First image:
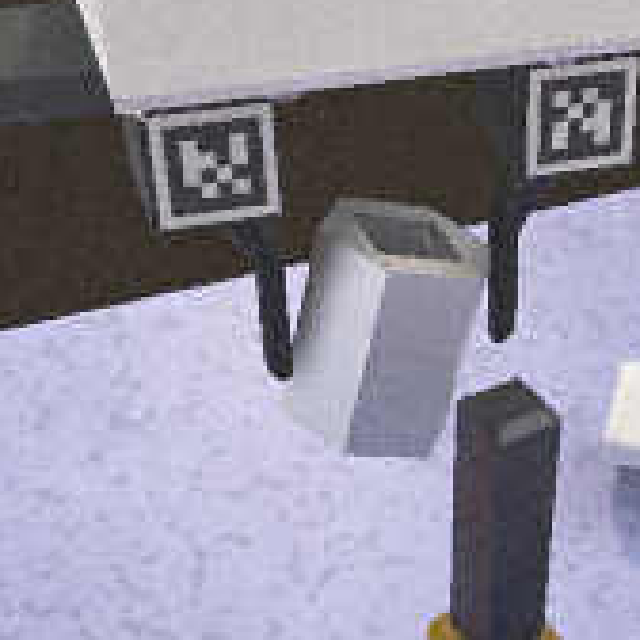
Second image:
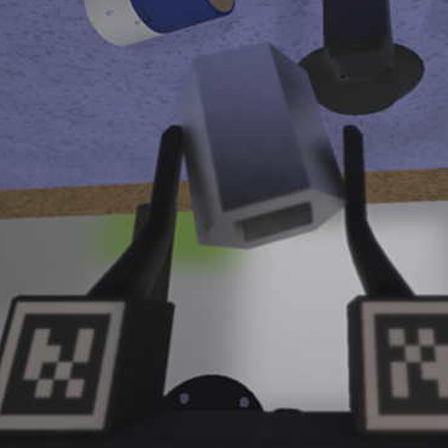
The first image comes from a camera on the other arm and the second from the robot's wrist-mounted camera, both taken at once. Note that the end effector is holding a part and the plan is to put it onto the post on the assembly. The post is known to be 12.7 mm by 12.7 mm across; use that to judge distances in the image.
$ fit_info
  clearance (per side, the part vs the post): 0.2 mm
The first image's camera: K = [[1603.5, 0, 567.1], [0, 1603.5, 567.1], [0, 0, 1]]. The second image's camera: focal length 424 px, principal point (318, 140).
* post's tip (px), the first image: (509, 401)
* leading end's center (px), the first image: (364, 416)
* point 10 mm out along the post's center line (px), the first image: (512, 349)
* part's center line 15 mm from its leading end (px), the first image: (385, 328)
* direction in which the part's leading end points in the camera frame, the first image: [-0.28, 0.81, 0.52]
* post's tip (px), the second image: (361, 64)
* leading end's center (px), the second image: (242, 85)
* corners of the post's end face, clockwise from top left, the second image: (329, 54), (383, 45), (390, 73), (341, 80)
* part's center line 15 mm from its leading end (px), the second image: (257, 149)
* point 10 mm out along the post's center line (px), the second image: (363, 109)
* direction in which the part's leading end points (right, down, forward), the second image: [-0.27, -0.85, 0.44]
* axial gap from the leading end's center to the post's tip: 4 mm
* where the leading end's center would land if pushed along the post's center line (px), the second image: (243, 70)
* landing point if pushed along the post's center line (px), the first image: (364, 434)

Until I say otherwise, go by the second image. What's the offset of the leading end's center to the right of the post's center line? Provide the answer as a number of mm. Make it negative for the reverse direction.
-24

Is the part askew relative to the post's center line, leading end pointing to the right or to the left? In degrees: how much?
15 degrees left

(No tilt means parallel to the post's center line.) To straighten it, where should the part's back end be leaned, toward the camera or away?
It should be leaned away from the camera.

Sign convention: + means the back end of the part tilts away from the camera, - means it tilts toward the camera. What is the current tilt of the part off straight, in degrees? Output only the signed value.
-7

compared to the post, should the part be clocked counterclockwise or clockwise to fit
counterclockwise

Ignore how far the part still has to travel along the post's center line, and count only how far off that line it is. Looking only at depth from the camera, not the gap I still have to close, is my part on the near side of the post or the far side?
It's on the far side.
